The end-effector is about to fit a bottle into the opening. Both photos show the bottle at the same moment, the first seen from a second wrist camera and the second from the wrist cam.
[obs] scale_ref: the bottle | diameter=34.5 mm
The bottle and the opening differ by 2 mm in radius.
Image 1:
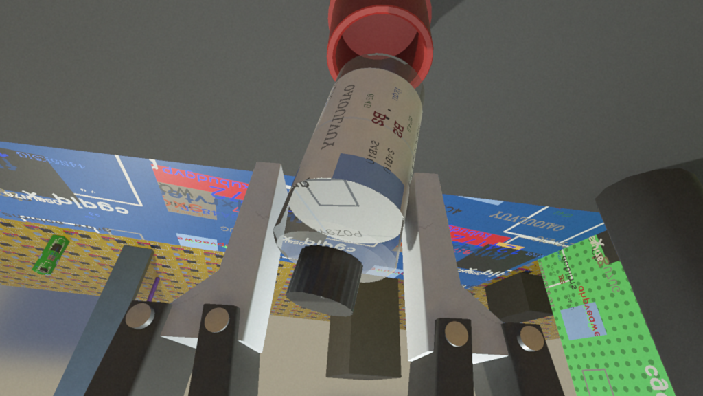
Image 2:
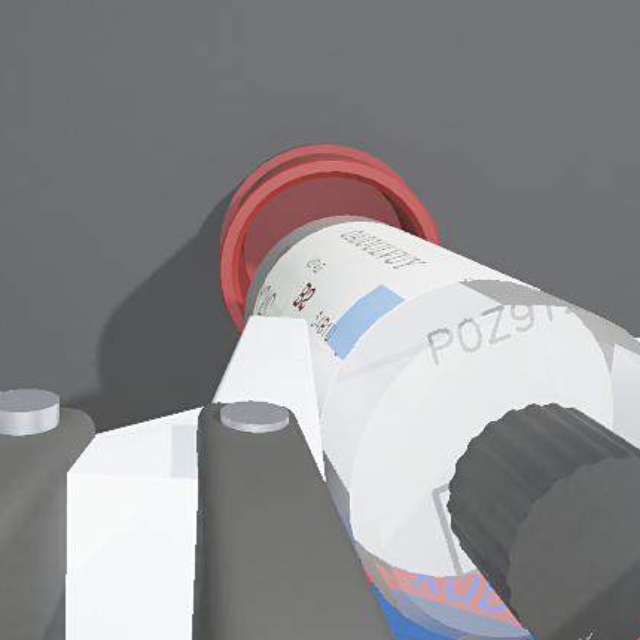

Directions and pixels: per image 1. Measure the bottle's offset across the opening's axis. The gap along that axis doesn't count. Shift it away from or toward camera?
Away
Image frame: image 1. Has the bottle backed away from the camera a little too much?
No
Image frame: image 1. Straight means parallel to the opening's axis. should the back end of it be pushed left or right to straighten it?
right
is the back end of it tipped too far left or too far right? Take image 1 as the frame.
left
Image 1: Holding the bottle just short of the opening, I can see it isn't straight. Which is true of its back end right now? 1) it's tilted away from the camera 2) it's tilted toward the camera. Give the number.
2
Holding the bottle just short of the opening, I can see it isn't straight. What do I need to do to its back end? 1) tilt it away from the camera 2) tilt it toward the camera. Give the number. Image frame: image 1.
1
